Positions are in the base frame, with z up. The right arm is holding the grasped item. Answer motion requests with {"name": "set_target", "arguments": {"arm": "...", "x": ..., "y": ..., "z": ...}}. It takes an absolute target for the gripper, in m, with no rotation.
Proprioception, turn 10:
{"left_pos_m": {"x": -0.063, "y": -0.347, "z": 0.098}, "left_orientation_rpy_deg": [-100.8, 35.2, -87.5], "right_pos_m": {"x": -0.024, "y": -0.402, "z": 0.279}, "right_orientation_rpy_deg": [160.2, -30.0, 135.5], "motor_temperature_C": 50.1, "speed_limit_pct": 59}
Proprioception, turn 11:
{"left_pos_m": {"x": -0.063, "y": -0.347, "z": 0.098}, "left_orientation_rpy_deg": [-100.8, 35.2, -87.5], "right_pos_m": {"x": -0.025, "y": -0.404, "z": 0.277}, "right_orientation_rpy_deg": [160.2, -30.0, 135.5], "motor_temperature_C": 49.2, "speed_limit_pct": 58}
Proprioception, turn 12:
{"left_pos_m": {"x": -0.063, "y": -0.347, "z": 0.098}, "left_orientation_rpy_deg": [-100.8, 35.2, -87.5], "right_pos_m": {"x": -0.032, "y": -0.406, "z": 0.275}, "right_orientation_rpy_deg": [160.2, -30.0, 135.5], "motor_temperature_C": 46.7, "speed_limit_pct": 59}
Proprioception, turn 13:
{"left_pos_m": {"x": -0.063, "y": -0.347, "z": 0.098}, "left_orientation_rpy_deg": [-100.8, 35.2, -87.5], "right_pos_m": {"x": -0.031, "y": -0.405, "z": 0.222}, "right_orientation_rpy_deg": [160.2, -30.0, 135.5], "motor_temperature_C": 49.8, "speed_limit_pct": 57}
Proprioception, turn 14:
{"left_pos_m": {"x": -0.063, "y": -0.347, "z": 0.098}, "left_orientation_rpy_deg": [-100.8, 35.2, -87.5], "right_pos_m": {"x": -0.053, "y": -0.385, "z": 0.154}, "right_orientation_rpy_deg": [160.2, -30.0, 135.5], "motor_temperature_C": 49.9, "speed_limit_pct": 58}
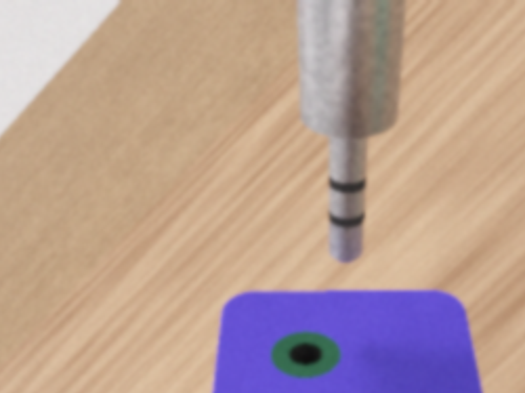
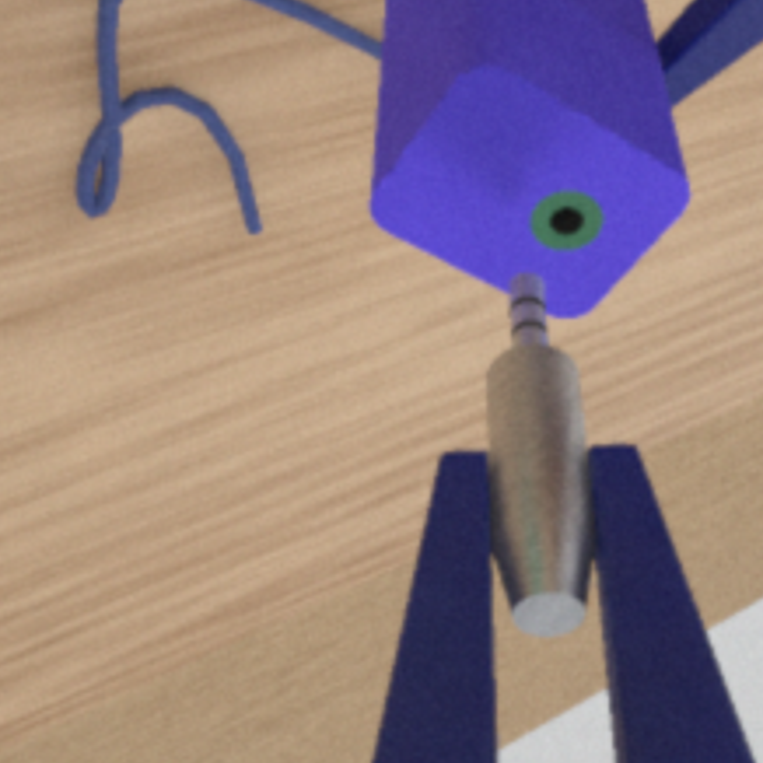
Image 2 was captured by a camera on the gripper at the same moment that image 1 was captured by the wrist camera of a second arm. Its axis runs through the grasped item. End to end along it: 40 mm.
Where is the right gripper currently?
{"x": -0.053, "y": -0.385, "z": 0.154}
